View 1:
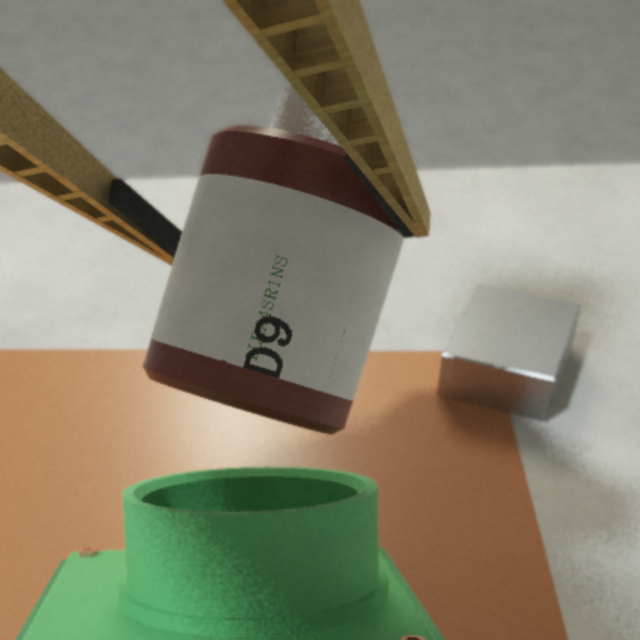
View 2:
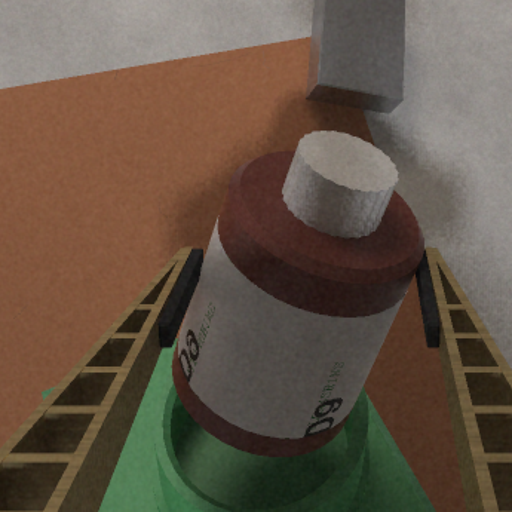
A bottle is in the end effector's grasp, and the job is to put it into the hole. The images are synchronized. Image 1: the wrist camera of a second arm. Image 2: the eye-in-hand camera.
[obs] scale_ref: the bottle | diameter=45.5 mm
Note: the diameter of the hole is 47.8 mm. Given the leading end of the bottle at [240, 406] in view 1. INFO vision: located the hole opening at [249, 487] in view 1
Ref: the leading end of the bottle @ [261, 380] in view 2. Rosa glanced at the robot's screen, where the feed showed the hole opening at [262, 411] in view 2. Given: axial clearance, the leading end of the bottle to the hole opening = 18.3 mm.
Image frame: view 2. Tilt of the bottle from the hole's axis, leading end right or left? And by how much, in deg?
16.0° left

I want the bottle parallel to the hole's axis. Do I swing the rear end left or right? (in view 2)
left

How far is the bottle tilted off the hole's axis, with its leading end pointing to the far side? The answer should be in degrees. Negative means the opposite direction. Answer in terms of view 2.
-11.2

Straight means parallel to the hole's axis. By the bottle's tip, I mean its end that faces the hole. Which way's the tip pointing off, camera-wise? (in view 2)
Toward the camera.

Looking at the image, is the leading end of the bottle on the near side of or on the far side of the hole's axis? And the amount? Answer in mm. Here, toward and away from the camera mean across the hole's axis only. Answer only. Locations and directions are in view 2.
2.6 mm to the near side

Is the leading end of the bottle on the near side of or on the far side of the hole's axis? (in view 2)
near side
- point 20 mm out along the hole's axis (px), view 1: [246, 397]
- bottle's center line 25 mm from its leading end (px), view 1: [274, 294]
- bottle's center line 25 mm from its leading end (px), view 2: [291, 304]
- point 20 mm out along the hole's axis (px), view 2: [263, 367]
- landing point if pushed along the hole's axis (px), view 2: [261, 420]
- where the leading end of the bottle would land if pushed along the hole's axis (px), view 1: [243, 489]
